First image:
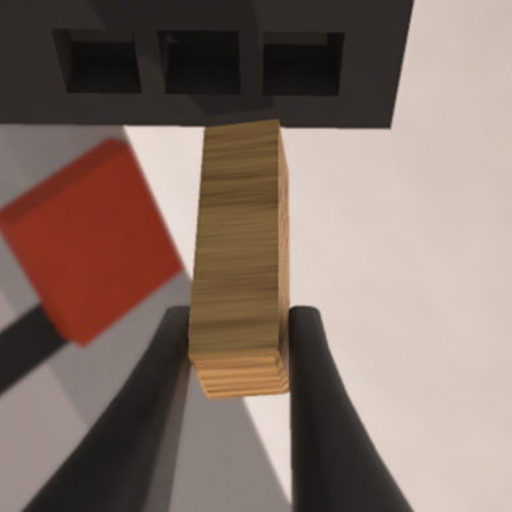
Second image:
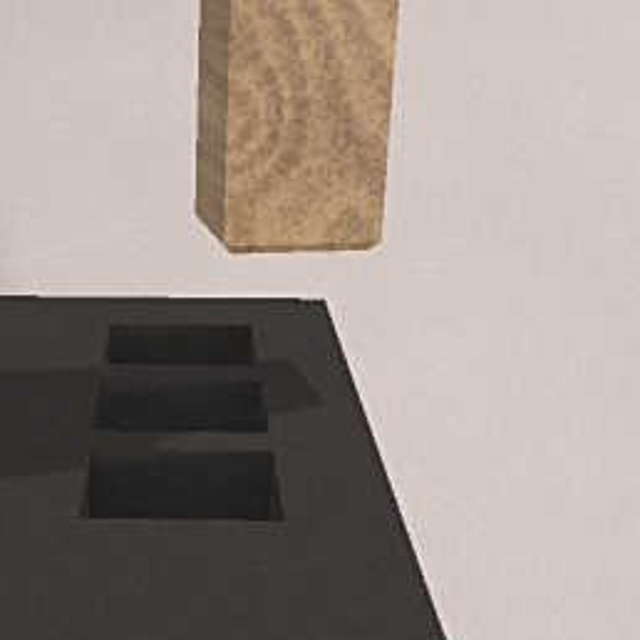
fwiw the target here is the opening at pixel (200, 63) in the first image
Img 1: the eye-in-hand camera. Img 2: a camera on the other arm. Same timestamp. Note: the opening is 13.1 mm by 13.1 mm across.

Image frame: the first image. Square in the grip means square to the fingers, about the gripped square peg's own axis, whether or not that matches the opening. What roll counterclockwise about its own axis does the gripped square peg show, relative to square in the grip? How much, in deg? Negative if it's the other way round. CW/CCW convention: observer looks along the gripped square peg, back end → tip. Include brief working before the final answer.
Across its tip, its midline runs from (216, 150) to (279, 144)
Square in the fingers, that would run from (216, 147) to (279, 147)
So it's rolled about 8° counterclockwise
=> 8

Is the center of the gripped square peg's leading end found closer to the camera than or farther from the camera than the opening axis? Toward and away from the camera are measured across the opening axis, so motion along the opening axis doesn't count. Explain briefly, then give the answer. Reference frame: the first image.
The first image: tip at (247, 147), opening at (200, 63)
The second image: tip at (284, 237), opening at (180, 404)
Let g be the gap along the axis, d the offset away from the first image's camera, and s the offset to the right in the first image
s ≈ 8.7 mm
In the first image it looks 12.5 mm out along the axis: 0.63 g + 0.78 d - 0.04 s = 12.5
In the second image it looks 13.2 mm out along the axis: 0.95 g - 0.02 d + 0.31 s = 13.2
Solving: g = 11.2 mm, d = 7.4 mm
=> farther

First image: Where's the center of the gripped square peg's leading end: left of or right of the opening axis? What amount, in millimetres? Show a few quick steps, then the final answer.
Tip at (247, 147), opening at (200, 63)
Gap along the axis ≈ 11.3 mm
Pushed straight in, it lands at (249, 101)
Its miss has a component of 51.0 px right
Scale that way ≈ 5.85 px/mm
Offset = 51.0 / 5.85 = 8.7 mm
=> right, 8.7 mm

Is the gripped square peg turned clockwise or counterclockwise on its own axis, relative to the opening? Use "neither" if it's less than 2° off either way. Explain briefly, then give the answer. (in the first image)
Across its tip, its midline runs from (216, 150) to (279, 144)
Matched to the opening, that would run from (216, 147) to (279, 147)
So it's rolled about 9° counterclockwise
=> counterclockwise
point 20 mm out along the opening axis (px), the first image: (193, 149)
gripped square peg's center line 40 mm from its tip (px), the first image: (241, 351)
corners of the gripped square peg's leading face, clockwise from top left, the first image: (210, 127), (274, 120), (283, 166), (223, 173)
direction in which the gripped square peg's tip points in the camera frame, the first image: [0.01, -0.83, 0.56]
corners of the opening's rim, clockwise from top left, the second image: (99, 378), (260, 379), (269, 432), (91, 430)
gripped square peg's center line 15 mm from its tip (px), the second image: (293, 36)
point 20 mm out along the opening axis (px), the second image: (185, 138)
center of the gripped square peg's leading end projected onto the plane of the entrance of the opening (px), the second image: (277, 374)

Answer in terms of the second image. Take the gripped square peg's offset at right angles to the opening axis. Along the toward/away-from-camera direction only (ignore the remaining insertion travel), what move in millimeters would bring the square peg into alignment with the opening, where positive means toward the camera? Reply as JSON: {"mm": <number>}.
{"mm": 8.4}

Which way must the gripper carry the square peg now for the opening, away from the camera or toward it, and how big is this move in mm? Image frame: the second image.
Toward the camera, 8.4 mm.
